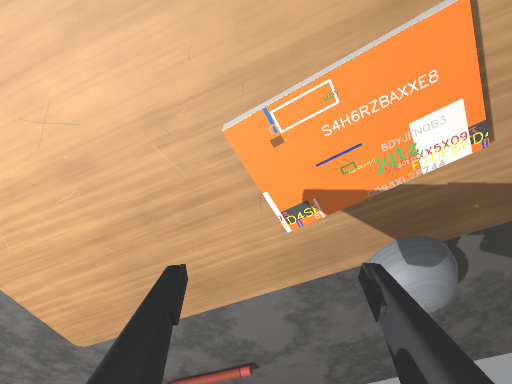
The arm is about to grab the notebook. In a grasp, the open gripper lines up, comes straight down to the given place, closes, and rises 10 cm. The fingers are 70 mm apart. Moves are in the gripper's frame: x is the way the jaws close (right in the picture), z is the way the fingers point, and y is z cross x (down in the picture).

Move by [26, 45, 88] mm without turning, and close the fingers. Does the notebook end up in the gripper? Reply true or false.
false

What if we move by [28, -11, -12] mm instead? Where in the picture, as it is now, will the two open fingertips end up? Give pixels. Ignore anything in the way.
[258, 274] and [455, 272]

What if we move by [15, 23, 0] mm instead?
[225, 307] and [381, 305]

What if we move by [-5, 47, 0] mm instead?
[188, 339] and [331, 337]

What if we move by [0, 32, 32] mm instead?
[204, 267] and [330, 266]

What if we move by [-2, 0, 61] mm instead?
[203, 190] and [323, 190]

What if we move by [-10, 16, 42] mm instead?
[184, 234] and [311, 233]
